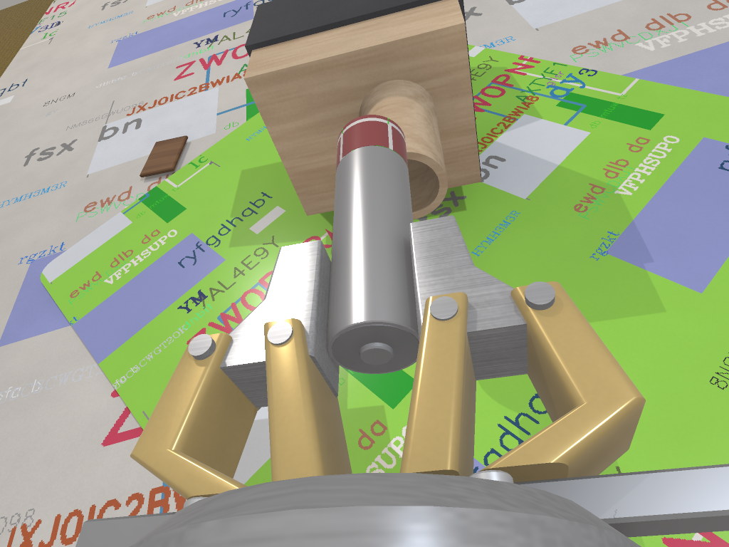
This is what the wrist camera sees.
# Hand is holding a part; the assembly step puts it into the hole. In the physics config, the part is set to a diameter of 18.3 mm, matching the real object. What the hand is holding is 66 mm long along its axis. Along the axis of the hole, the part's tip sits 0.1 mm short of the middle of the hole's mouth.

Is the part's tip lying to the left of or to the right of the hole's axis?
left
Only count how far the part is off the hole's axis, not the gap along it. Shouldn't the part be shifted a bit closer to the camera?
No
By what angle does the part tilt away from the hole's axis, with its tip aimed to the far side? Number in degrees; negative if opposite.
0
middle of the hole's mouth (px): (403, 188)
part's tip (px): (371, 144)
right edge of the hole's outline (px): (439, 186)
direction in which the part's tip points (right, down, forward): [0.00, -0.76, 0.65]
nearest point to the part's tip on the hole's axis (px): (403, 189)
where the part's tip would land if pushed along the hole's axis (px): (371, 143)
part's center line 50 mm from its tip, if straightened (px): (374, 288)
